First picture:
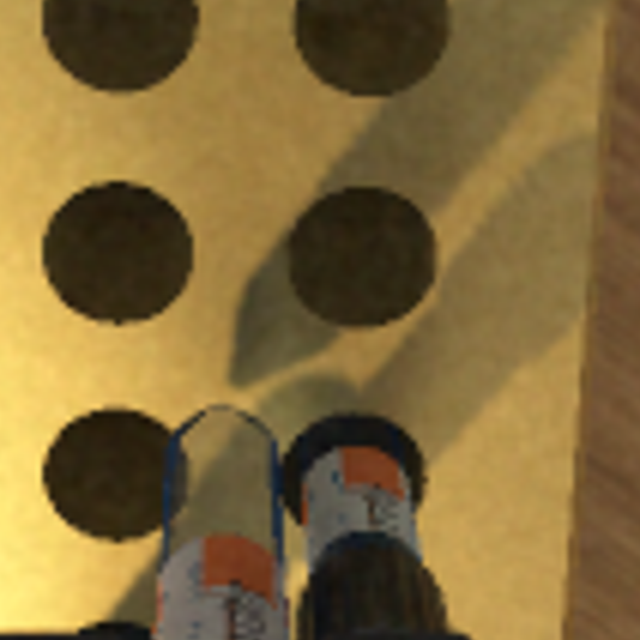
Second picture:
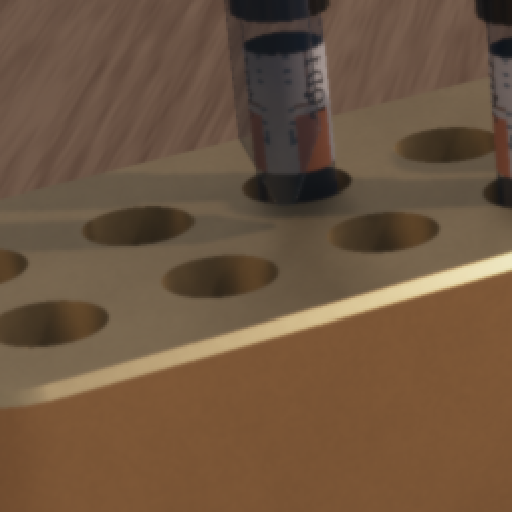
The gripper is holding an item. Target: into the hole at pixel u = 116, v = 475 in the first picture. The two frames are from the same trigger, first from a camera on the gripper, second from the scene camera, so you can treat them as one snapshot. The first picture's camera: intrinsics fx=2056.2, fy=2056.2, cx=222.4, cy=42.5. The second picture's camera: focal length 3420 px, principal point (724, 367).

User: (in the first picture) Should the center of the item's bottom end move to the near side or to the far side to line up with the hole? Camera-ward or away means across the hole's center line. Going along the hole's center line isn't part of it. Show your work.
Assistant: The first picture: tip at (222, 415), hole at (116, 475)
The second picture: tip at (286, 202), hole at (383, 232)
Let g be the gap along the axis, d the offset away from the first picture's camera, and s the offset to the right in the first picture
s ≈ 8.7 mm
In the first picture it looks -5.8 mm out along the axis: 0.46 g + 0.89 d - 0.05 s = -5.8
In the second picture it looks 4.2 mm out along the axis: 0.94 g + 0.15 d + 0.32 s = 4.2
Solving: g = 2.7 mm, d = -7.4 mm
Answer: Far side
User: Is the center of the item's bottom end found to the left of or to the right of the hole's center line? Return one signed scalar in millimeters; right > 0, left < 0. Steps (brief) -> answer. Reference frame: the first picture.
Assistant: Tip at (222, 415), hole at (116, 475)
Gap along the axis ≈ 2.8 mm
Pushed straight in, it lands at (222, 400)
Its miss has a component of 101.7 px right
Scale that way ≈ 11.63 px/mm
Offset = 101.7 / 11.63 = 8.7 mm
Answer: +8.7
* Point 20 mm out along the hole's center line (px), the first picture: (103, 597)
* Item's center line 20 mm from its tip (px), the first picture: (222, 532)
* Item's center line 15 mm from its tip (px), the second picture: (273, 75)
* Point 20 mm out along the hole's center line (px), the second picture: (368, 62)
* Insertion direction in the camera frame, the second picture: [0.04, 0.92, 0.40]
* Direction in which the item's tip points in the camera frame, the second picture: [0.04, 0.92, 0.40]
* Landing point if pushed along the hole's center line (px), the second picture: (288, 225)
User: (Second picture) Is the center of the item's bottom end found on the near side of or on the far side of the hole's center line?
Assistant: Far side
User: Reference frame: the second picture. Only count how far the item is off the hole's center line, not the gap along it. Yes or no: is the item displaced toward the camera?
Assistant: No
